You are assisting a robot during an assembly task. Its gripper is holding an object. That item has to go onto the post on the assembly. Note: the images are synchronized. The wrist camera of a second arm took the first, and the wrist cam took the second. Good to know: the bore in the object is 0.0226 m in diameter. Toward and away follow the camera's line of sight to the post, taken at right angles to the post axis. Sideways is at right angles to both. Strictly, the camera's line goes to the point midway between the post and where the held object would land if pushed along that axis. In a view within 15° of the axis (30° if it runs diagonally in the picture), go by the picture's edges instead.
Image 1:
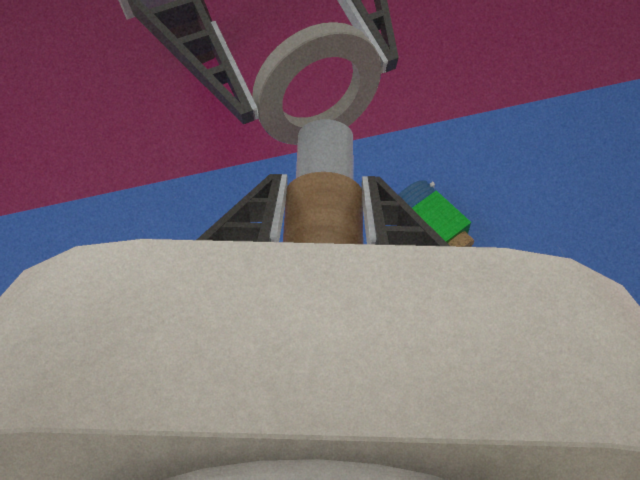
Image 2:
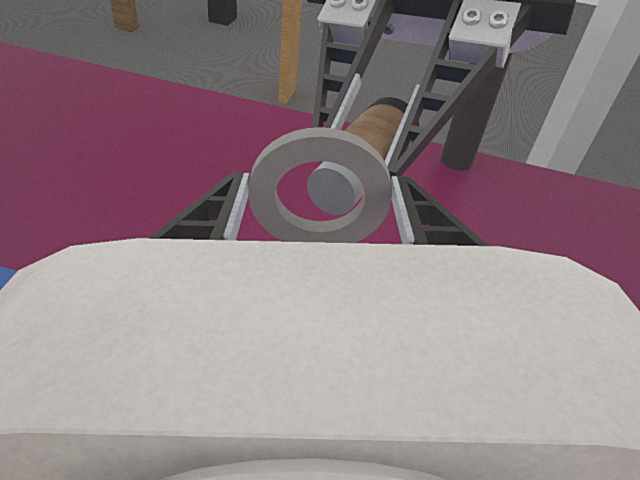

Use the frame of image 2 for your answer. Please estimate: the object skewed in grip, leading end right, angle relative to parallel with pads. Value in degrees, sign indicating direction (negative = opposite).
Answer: 0

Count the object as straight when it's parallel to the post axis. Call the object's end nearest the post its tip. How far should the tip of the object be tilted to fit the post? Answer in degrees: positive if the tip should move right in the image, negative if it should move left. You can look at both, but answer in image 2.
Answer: +24°

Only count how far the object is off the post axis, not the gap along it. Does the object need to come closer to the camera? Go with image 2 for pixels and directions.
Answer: No.

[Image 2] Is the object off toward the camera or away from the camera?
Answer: toward the camera
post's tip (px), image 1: (325, 137)
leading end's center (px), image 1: (321, 94)
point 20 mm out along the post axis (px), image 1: (327, 80)
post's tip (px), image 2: (330, 192)
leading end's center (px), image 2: (320, 188)
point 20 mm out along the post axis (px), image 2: (295, 230)
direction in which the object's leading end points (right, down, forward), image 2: [0.01, -0.69, 0.73]
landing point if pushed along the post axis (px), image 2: (335, 172)
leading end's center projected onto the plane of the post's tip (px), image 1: (321, 121)
